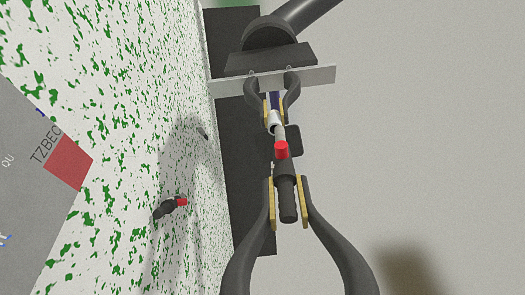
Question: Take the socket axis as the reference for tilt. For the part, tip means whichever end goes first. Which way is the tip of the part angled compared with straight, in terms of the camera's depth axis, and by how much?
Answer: Toward the camera, 12°
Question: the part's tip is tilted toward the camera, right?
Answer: yes
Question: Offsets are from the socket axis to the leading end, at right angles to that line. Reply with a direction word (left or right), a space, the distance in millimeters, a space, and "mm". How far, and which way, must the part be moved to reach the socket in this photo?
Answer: left 3 mm
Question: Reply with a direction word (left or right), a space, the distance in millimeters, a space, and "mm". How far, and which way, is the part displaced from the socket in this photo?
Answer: right 3 mm
